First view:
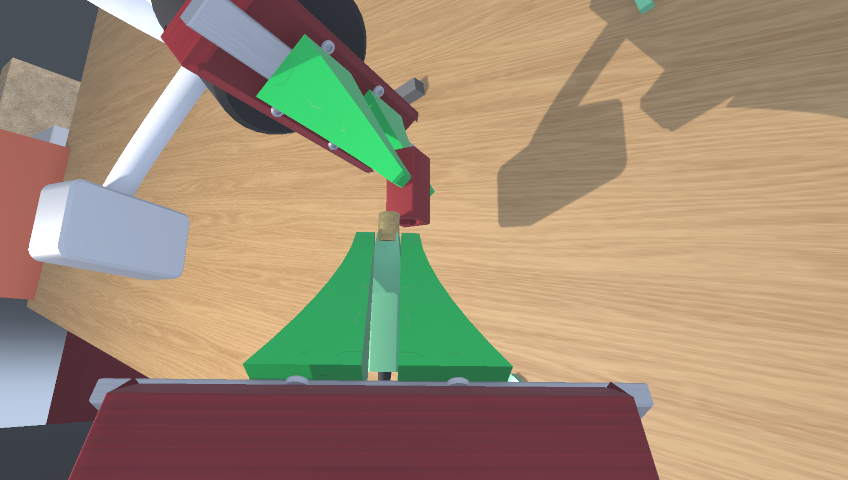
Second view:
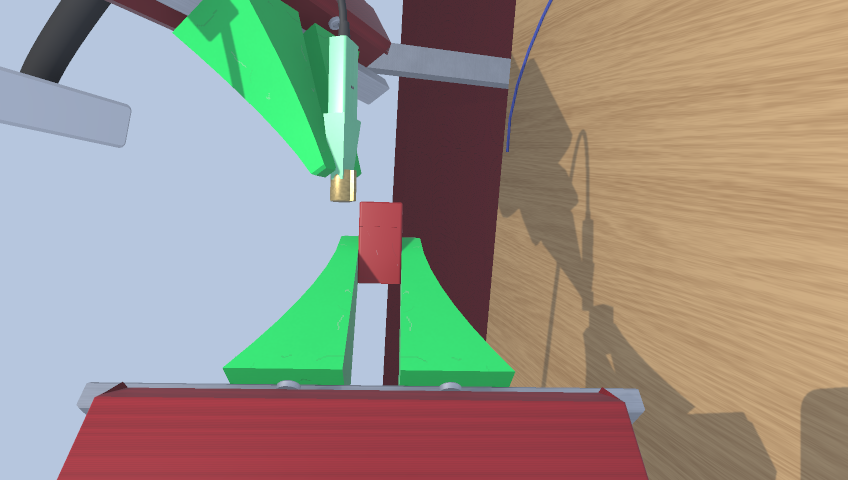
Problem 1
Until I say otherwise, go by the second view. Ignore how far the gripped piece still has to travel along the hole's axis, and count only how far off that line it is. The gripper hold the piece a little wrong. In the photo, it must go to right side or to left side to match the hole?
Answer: Right side
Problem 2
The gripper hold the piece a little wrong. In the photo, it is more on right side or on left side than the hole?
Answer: Left side
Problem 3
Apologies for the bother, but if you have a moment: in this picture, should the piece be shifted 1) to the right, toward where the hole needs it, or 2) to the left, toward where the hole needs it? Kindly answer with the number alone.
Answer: 1
